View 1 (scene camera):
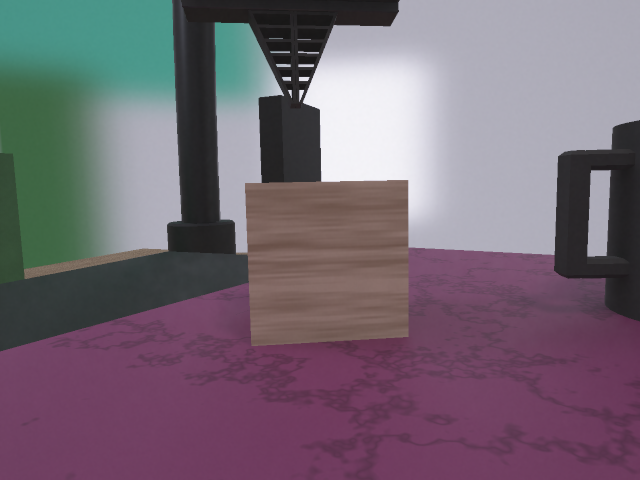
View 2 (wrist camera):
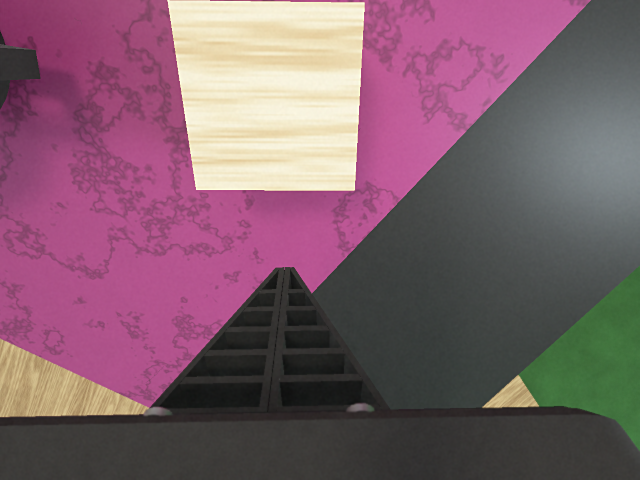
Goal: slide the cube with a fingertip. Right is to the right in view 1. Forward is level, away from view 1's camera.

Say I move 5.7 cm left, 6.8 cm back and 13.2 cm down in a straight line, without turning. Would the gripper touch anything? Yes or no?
Yes
